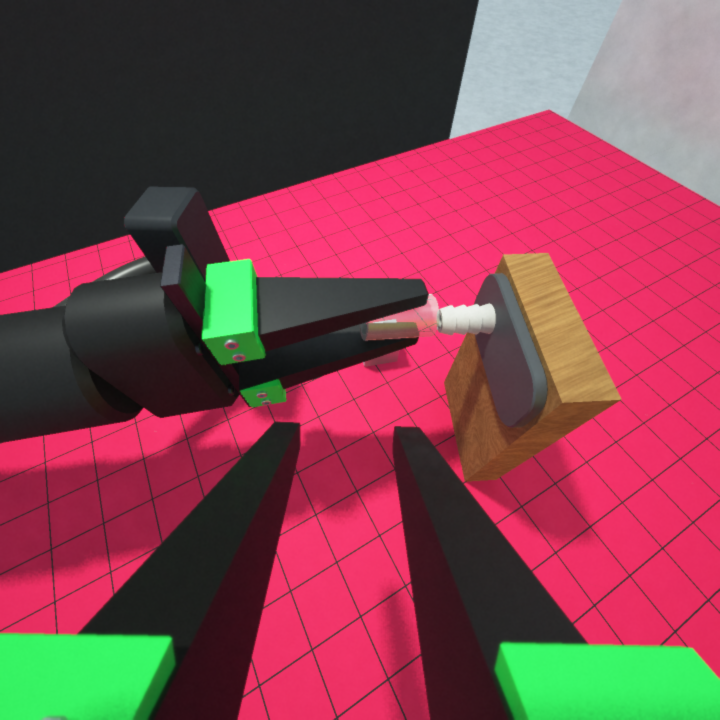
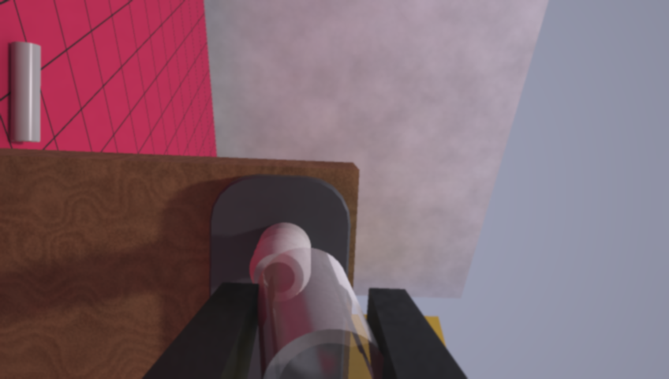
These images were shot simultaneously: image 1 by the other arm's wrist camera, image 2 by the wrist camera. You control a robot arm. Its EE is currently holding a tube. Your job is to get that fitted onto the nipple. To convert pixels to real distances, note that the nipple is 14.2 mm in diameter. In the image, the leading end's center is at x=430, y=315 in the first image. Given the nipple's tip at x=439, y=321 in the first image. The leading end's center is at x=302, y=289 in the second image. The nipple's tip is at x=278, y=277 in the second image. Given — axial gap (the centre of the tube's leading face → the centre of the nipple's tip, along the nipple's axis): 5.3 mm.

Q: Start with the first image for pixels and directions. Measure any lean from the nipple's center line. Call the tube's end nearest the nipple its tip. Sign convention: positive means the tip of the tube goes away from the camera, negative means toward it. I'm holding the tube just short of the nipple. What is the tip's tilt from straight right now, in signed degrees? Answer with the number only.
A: 10
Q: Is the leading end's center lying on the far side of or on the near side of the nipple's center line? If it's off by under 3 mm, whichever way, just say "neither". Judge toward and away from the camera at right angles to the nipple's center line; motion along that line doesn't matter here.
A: near side
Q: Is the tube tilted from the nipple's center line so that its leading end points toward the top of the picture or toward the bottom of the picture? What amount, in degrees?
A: 0 deg
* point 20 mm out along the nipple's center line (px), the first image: x=397, y=322
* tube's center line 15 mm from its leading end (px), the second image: x=311, y=327
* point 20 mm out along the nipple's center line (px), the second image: x=271, y=314
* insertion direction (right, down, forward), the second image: [-0.04, -0.16, 0.99]
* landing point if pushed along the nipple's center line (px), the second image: x=302, y=281
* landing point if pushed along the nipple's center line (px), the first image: x=441, y=314
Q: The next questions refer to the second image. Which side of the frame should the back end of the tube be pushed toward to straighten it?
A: Left
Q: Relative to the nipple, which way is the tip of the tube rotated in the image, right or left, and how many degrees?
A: Left, 8 degrees
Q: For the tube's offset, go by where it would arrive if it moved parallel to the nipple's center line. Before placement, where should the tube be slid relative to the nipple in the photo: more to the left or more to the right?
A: It should be slid more to the left.
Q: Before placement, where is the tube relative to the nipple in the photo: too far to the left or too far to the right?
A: It's too far to the right.
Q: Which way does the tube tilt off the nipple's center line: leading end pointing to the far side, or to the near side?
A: near side
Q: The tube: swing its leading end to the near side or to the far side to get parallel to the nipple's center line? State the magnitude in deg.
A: 6 deg to the far side
